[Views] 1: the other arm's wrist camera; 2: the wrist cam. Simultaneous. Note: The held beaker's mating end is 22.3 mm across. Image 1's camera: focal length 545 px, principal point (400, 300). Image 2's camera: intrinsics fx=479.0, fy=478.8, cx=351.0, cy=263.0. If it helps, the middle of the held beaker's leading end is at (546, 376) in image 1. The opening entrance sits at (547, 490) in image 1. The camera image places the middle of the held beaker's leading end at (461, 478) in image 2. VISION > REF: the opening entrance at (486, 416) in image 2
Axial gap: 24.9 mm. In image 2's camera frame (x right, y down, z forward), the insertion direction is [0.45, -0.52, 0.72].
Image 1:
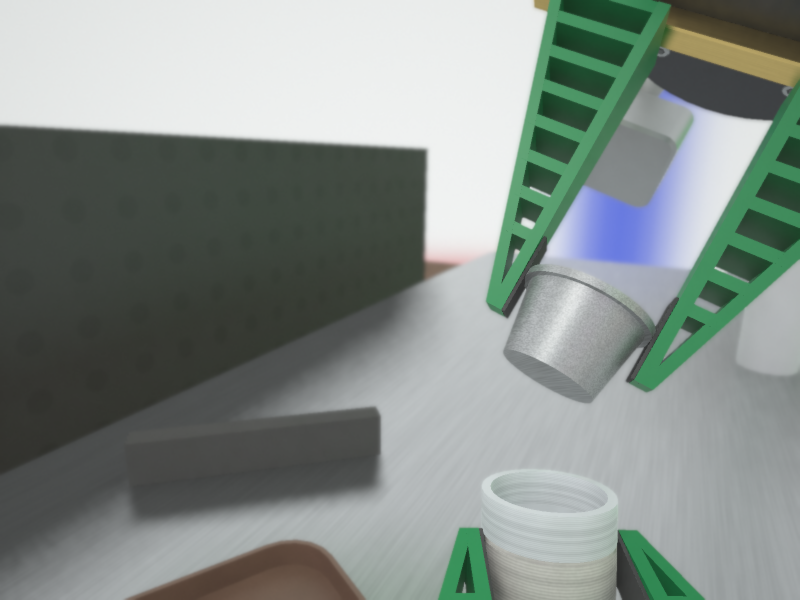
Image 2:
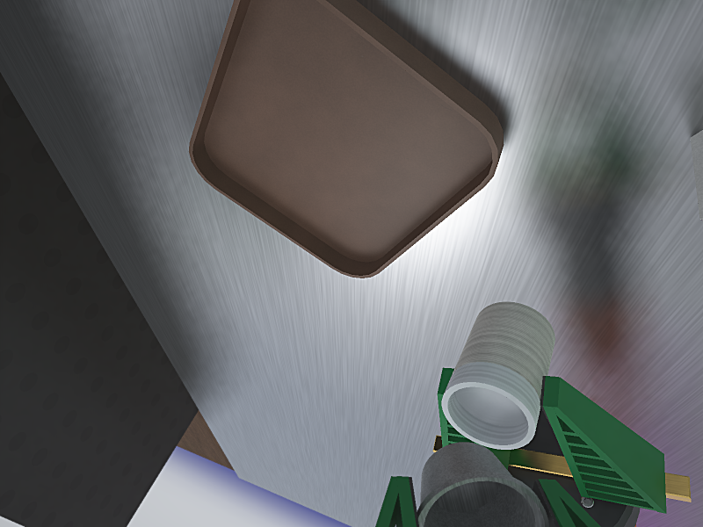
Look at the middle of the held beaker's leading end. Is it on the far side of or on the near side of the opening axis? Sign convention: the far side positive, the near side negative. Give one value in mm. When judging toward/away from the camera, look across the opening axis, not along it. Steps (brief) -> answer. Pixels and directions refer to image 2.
Image 2: leading end at (461, 478), opening at (486, 416)
Image 1: leading end at (546, 376), opening at (547, 490)
Let g be the gap along the axis, d the offset away from image 2's camera, and s the offset to the right in image 2
s ≈ -1.2 mm
In image 2 it looks 17.7 mm out along the axis: 0.78 g + 0.63 d = 17.7
In image 1 it looks 24.4 mm out along the axis: 0.94 g - 0.33 d - 0.04 s = 24.4
Solving: g = 24.9 mm, d = -2.8 mm
So: -2.8

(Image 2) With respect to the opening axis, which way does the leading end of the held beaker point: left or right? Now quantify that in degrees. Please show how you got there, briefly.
Leading end at (461, 478)
10 mm back along its center line: (470, 504)
If it were straight, that would be at (450, 510)
The difference has a component of 17.1 px right
At about 4.22 px/mm, that's 17.1 / 4.22 = 4.1 mm
Its rear end leans asin(4.1 / 10) = 24° that way, so its leading end points left
So: left, 24°

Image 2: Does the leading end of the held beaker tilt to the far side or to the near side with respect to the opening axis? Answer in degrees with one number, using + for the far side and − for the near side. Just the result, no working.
26
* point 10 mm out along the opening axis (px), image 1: (548, 445)
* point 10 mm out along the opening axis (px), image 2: (478, 442)
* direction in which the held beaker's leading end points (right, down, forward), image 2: [-0.01, -0.23, 0.97]
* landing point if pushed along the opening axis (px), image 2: (484, 410)
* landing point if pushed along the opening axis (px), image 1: (544, 485)
